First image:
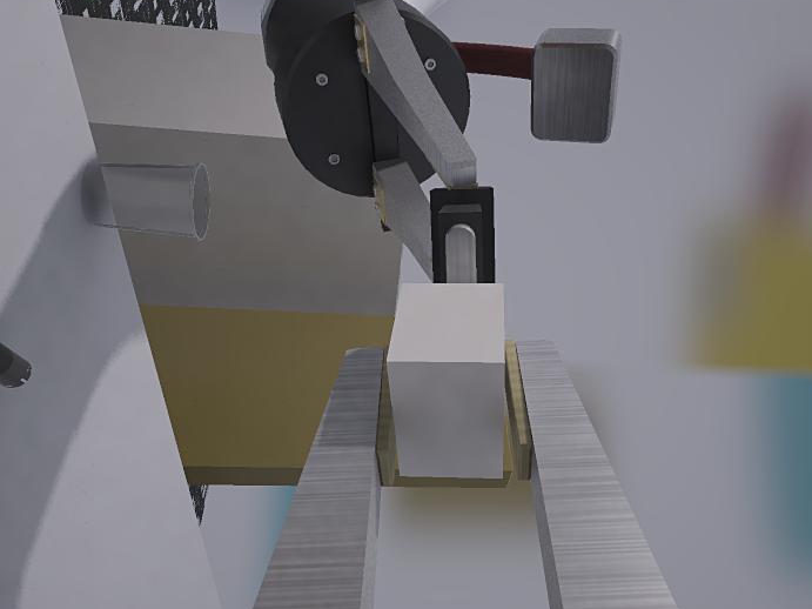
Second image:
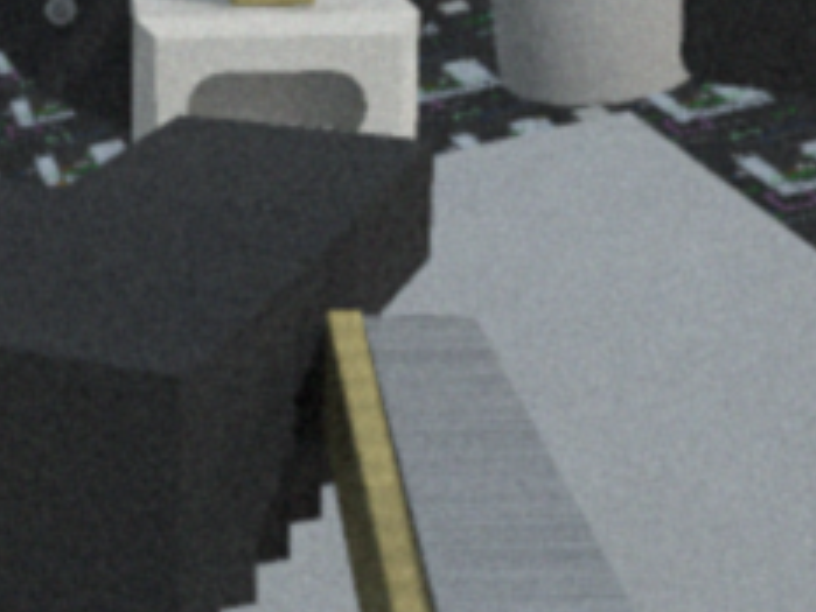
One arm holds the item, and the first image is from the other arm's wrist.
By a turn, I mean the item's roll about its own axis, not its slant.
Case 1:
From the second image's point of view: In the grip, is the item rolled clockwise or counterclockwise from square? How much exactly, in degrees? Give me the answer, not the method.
Clockwise, 1 deg
